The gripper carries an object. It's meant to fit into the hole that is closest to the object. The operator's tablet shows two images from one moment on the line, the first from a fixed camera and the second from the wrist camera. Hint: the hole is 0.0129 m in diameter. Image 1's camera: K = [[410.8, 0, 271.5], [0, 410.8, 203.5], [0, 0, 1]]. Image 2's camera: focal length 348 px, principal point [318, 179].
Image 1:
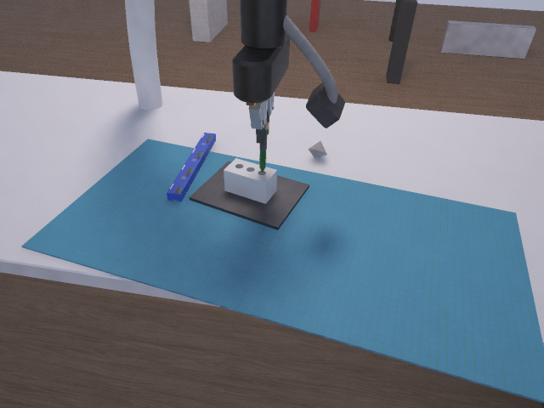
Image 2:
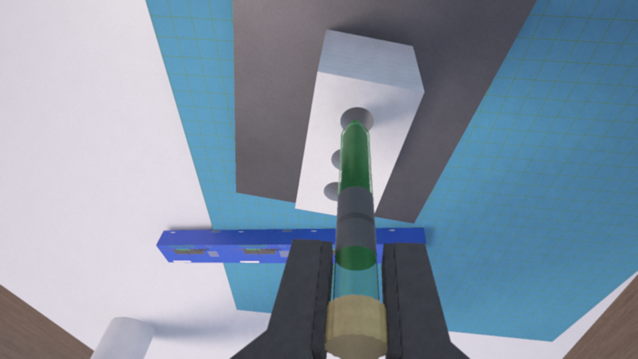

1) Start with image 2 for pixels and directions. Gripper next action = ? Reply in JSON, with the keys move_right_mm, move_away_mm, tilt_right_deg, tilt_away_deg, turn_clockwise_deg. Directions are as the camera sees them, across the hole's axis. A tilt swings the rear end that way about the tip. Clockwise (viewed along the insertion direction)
{"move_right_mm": 0.7, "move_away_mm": 0.5, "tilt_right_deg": -1, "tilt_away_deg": 1, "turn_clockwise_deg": 0}
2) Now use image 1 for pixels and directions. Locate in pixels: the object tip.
[262, 172]
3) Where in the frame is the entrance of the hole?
[262, 172]
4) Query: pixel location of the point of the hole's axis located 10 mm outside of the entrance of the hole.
[262, 167]
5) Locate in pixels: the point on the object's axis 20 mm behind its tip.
[262, 161]
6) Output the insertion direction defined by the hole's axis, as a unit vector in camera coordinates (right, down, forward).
[-0.02, 0.78, 0.62]
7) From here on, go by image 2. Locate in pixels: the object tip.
[355, 122]
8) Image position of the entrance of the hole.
[356, 121]
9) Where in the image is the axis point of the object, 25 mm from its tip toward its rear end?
[355, 164]
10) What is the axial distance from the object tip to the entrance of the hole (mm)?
1.3
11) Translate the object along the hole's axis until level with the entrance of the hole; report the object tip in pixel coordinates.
[355, 120]
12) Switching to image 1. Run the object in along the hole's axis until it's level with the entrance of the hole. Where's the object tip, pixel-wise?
[262, 172]
